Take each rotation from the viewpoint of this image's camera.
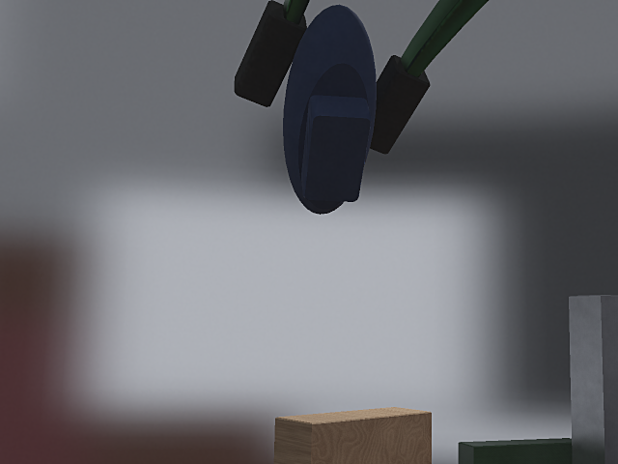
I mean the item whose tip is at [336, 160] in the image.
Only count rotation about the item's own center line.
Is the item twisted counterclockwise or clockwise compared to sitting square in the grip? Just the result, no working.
counterclockwise
